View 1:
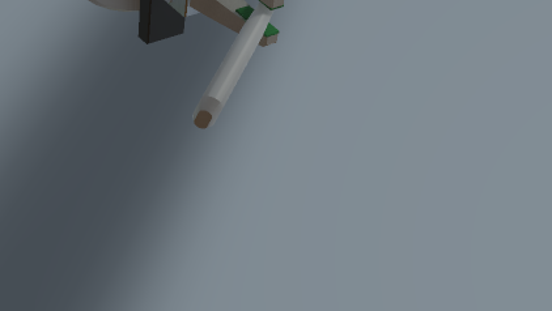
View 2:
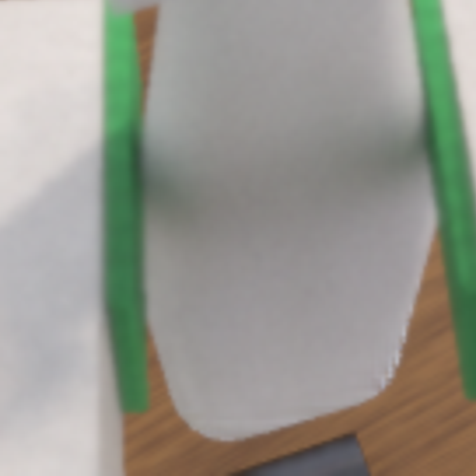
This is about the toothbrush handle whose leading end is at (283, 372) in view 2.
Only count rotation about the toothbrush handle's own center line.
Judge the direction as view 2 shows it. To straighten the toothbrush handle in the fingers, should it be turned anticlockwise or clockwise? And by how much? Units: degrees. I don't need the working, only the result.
clockwise, 14 degrees
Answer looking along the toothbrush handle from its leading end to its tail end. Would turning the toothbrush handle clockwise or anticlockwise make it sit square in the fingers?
anticlockwise
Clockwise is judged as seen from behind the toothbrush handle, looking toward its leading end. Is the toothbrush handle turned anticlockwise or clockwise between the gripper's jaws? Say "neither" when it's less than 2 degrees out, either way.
anticlockwise
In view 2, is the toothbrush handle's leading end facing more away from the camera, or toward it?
away
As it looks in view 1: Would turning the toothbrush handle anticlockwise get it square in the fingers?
yes
